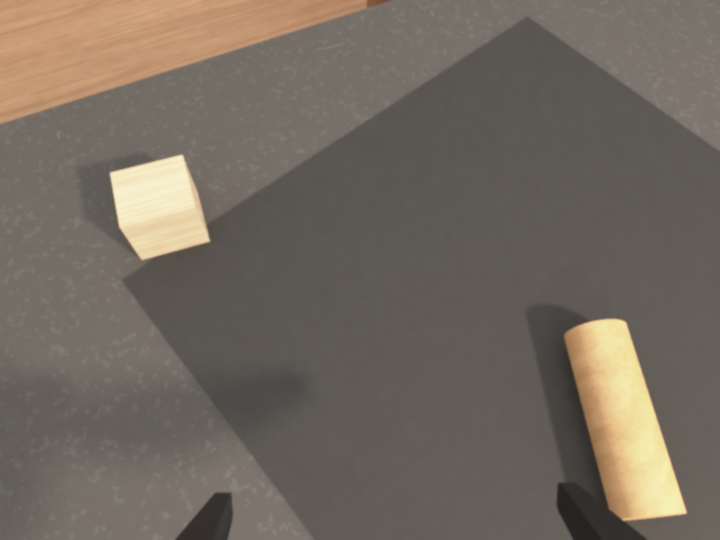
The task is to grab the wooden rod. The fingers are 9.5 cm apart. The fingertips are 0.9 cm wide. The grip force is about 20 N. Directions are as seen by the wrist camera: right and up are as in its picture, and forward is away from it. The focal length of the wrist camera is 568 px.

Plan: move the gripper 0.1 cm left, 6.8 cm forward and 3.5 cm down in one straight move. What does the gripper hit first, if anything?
Nothing

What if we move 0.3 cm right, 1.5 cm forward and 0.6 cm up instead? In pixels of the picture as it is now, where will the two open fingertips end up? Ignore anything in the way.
(253, 464) and (550, 455)

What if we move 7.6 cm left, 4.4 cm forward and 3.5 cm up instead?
(53, 359) and (312, 353)

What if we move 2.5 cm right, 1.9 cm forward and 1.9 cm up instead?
(324, 420) and (614, 412)
